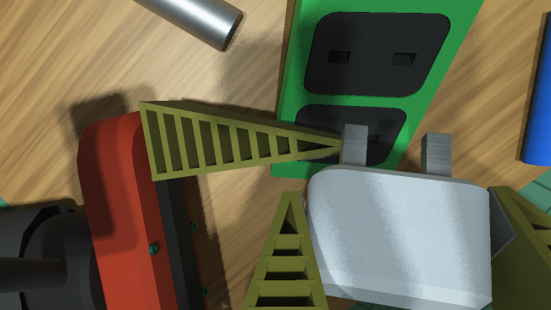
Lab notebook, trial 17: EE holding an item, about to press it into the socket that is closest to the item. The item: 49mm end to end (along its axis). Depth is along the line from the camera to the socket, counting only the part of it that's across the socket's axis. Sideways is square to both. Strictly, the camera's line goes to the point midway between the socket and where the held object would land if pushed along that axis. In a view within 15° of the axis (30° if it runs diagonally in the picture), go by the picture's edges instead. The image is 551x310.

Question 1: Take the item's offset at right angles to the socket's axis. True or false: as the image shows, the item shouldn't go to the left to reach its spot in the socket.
False
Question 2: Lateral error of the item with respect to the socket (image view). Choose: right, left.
Right
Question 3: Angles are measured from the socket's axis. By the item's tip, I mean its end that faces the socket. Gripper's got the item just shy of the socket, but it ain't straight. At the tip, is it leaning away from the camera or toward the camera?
Toward
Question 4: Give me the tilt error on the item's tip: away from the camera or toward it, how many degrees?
Toward the camera, 13°
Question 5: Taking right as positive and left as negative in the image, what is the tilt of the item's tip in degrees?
10°
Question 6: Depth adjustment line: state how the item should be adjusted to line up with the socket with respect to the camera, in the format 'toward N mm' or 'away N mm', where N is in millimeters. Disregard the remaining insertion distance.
away 6.4 mm
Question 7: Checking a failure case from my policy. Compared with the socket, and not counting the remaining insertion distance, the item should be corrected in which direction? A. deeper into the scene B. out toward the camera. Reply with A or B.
A
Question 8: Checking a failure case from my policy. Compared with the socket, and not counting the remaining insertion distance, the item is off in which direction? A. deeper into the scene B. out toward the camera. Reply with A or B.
B
